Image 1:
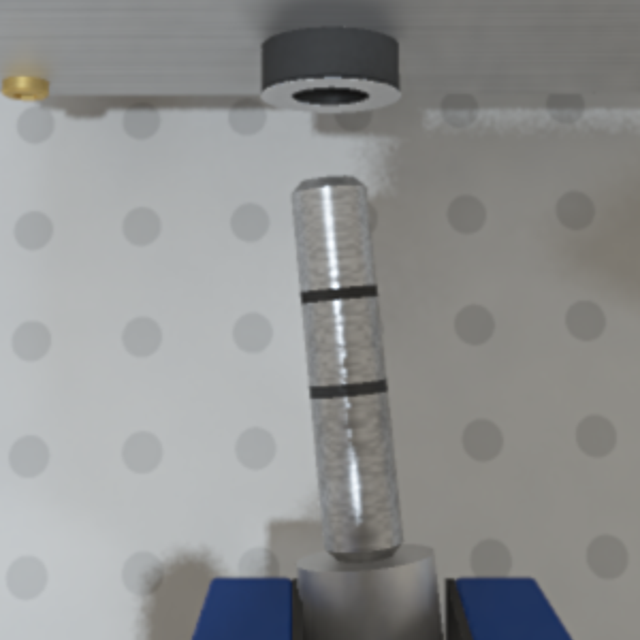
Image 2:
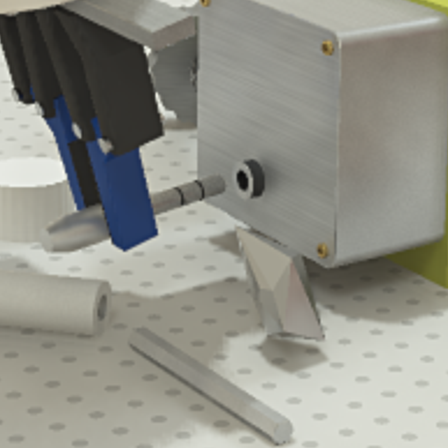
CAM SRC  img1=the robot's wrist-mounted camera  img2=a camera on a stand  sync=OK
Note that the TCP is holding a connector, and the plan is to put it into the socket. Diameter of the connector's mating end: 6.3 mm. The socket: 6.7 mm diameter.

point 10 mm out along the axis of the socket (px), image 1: [331, 212]
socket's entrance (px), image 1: [330, 96]
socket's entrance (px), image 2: [242, 180]
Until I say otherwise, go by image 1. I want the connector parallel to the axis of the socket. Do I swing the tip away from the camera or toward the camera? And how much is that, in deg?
4° away
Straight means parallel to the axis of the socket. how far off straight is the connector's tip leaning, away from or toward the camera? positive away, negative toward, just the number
-4°
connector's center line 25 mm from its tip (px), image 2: [154, 204]
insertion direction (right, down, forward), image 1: [0.00, -0.96, 0.26]
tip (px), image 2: [221, 182]
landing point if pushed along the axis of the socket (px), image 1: [327, 94]
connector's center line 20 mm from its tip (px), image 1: [352, 426]
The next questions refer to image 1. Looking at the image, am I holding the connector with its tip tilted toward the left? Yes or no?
Yes
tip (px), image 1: [327, 179]
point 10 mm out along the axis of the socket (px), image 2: [214, 186]
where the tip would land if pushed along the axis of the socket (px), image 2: [242, 178]
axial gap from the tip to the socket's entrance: 0.007 m
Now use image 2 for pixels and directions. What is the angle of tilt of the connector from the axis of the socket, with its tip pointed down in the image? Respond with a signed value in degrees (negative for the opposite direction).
-6
